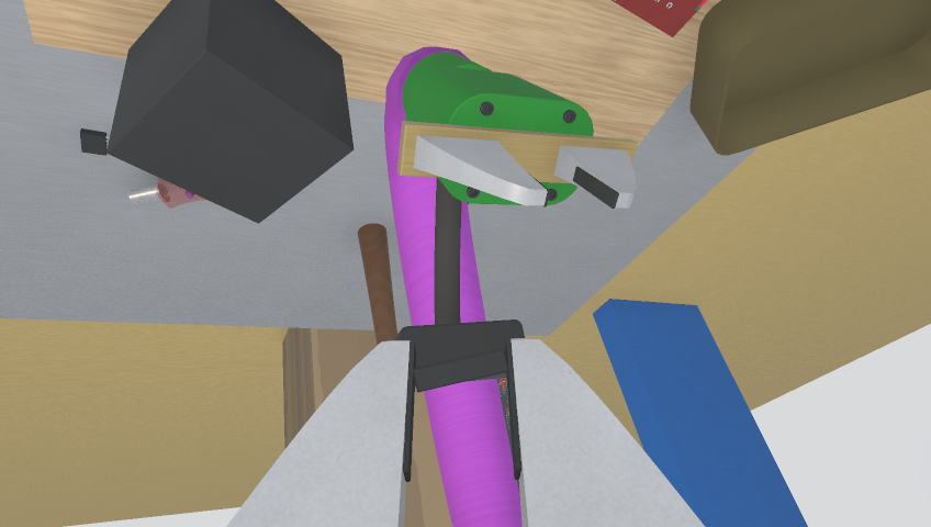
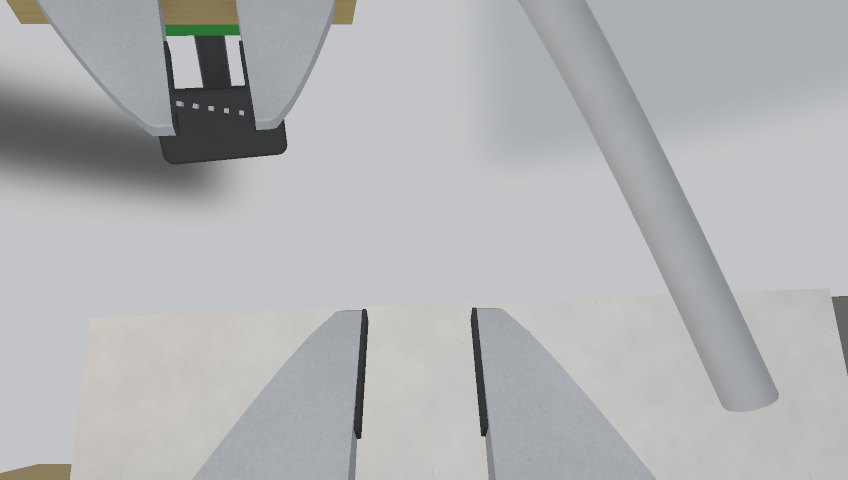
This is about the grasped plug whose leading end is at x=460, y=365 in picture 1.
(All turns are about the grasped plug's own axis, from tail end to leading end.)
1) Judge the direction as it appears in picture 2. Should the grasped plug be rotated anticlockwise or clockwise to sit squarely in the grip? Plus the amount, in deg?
12 degrees anticlockwise

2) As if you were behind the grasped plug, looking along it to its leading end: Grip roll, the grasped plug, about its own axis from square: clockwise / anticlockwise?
anticlockwise

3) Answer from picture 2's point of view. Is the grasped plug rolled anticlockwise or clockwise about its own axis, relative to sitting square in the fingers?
clockwise
